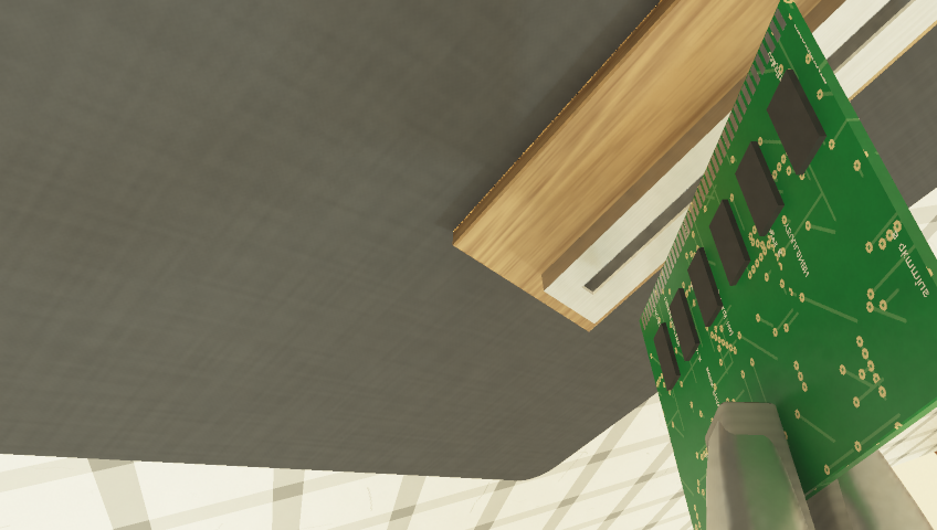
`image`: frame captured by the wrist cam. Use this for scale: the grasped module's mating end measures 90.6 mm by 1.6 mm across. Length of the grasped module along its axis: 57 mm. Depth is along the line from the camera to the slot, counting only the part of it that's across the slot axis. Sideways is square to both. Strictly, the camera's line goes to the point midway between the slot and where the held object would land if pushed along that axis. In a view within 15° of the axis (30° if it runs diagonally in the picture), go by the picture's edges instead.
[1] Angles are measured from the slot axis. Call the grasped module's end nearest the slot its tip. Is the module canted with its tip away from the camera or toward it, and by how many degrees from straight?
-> Tip toward the camera, 20°
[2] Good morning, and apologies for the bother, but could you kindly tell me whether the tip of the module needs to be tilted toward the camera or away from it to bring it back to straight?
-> Away
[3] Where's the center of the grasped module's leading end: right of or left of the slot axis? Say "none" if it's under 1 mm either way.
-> left
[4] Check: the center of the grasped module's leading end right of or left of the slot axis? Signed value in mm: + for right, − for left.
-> -10.6
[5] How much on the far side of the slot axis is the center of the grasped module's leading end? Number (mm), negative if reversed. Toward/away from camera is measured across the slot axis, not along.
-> -10.9
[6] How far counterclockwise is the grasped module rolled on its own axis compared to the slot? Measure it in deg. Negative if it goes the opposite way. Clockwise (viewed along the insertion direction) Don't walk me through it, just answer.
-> 37
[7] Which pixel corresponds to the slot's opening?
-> [732, 157]
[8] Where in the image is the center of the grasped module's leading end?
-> [694, 201]
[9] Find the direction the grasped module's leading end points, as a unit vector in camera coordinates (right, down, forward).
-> [-0.09, -0.82, 0.56]
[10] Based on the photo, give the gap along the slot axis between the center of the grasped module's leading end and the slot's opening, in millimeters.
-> 23.9
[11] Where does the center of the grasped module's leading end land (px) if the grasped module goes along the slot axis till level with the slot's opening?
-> [666, 147]
